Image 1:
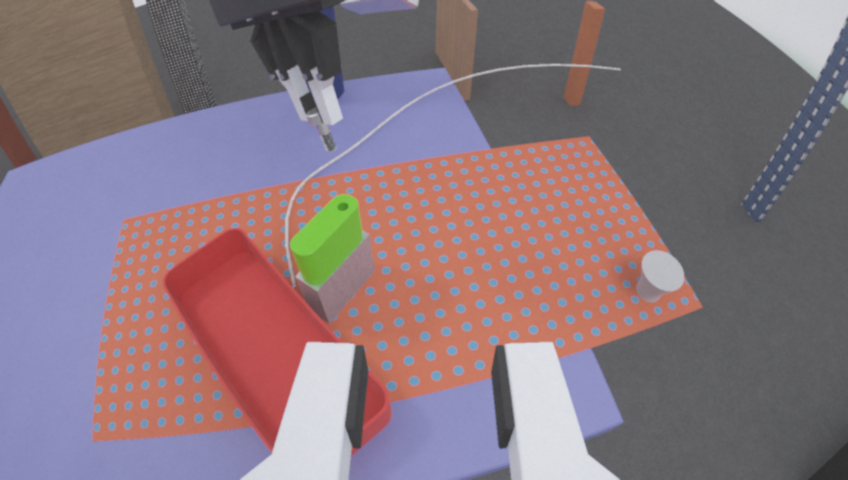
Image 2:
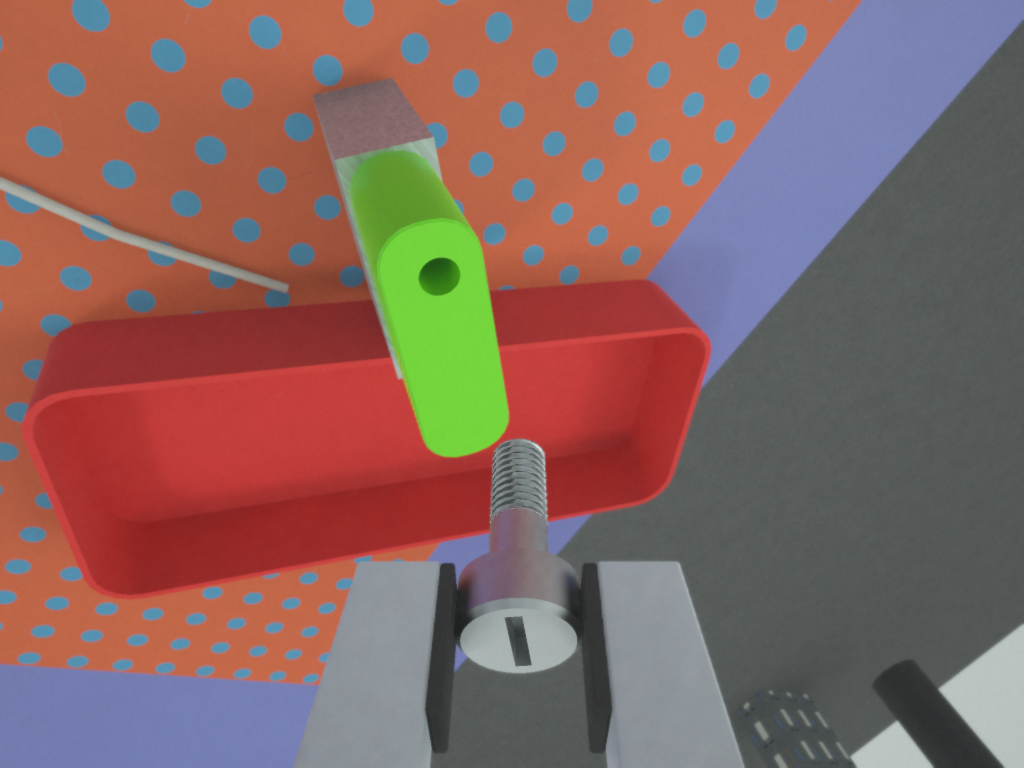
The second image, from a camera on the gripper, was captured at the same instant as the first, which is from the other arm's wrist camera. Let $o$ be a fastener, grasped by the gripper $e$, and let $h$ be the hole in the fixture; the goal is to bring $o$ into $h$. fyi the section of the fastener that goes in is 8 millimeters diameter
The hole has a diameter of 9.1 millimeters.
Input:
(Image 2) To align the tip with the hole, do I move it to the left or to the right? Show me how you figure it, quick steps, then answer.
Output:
Tip at (518, 456), hole at (439, 276)
Gap along the axis ≈ 57.4 mm
Pushed straight in, it lands at (433, 276)
Its miss has a component of 5.9 px to the left
Scale that way ≈ 4.71 px/mm
Offset = 5.9 / 4.71 = 1.3 mm
Answer: right
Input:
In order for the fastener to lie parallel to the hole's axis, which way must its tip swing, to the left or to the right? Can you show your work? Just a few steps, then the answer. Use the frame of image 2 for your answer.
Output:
Tip at (518, 456)
30 mm back along its center line: (518, 635)
If it were straight, that would be at (598, 623)
The difference has a component of 76.8 px to the left
At about 8.51 px/mm, that's 76.8 / 8.51 = 9.0 mm
Its rear end leans asin(9.0 / 30) = 17° that way, so its tip points to the right
Answer: left
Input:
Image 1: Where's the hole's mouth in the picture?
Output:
(342, 206)
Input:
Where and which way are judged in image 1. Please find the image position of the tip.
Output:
(331, 149)
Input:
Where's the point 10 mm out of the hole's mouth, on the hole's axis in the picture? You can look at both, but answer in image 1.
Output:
(341, 197)
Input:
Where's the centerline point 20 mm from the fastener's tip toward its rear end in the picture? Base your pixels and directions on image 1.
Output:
(321, 124)
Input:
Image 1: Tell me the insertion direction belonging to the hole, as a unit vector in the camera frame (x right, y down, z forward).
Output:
[-0.02, 0.62, 0.78]
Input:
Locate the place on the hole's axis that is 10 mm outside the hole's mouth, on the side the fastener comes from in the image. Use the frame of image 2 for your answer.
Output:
(451, 300)
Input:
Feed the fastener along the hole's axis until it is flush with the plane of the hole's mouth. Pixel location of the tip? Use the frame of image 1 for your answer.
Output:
(341, 205)
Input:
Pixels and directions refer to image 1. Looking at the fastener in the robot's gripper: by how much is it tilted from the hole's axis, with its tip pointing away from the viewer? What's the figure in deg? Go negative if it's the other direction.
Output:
-15
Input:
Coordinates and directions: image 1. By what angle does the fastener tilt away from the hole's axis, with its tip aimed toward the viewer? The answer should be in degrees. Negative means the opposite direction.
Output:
15
